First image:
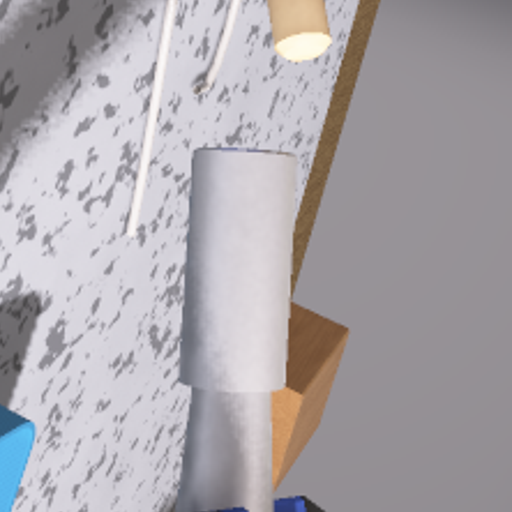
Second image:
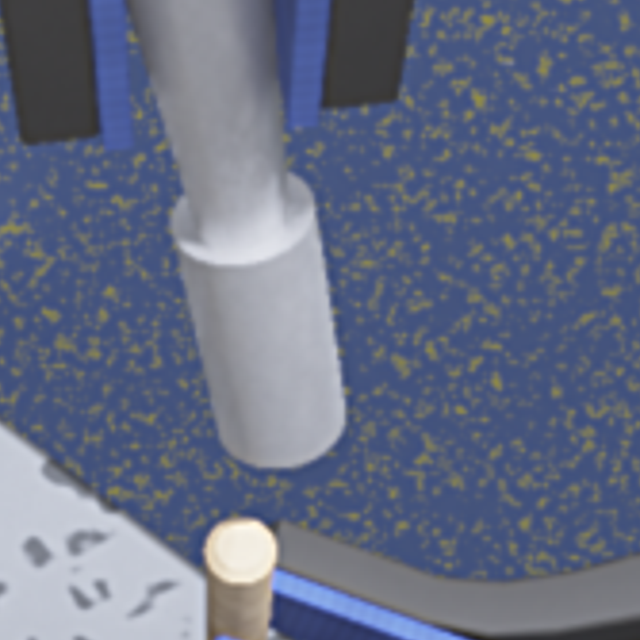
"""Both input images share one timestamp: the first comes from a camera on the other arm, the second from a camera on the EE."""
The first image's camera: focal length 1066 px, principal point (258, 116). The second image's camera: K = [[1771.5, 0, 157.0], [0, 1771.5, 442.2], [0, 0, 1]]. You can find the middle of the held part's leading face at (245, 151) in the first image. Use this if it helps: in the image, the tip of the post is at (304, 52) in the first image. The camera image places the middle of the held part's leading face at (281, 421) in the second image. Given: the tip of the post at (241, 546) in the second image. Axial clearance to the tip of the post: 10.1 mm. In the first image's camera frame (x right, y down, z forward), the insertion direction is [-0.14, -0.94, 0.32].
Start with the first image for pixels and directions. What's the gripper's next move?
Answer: Swing the held part's tail end 12° to the right and 13° toward the viewer, pivoting on its leading end. Shift the held part 8 mm to the right and 1 mm away from the viewer. Then slide it straight on.

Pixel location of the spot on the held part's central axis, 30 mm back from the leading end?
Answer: (227, 456)

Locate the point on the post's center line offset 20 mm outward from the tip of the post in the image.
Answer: (335, 238)

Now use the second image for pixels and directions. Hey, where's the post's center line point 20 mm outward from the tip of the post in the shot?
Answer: (246, 445)

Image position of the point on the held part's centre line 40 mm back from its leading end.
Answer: (205, 19)

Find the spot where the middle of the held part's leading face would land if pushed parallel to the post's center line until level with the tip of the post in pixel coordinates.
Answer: (277, 472)

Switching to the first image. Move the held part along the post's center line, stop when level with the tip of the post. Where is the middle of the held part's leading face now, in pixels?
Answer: (231, 59)
